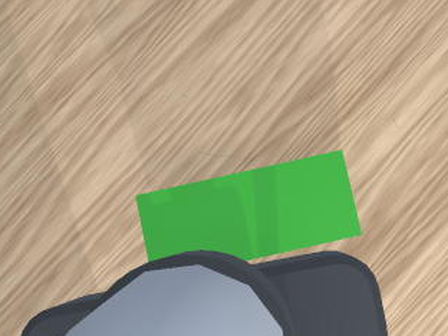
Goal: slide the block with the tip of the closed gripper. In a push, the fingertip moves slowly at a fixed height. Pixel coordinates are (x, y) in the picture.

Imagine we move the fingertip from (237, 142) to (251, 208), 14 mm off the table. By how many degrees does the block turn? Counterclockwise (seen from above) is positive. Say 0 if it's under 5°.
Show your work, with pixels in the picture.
In the picture, it goes mostly down.
The center of mass is at (251, 215).
The push's line passes through the center of mass.
Pushing down, through the center of mass, slides it with almost no turn.
Answer: 0
